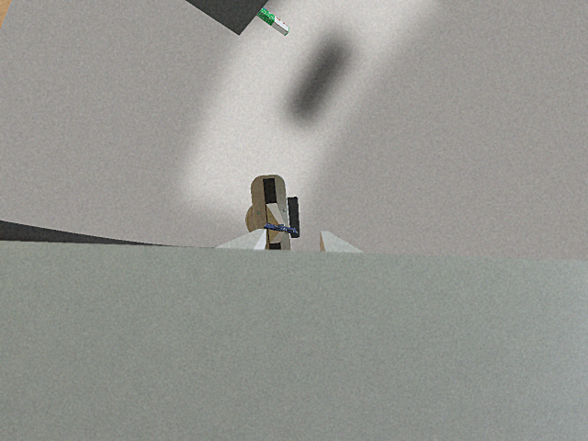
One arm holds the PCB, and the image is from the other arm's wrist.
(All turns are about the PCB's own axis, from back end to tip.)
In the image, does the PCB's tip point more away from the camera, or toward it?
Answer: Toward

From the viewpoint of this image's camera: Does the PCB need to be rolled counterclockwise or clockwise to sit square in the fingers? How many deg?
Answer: Counterclockwise, 16 degrees

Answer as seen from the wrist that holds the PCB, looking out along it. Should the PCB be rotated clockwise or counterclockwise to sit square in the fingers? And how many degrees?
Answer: Clockwise, 16 degrees

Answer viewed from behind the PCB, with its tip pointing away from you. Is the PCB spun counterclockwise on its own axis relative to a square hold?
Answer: Yes
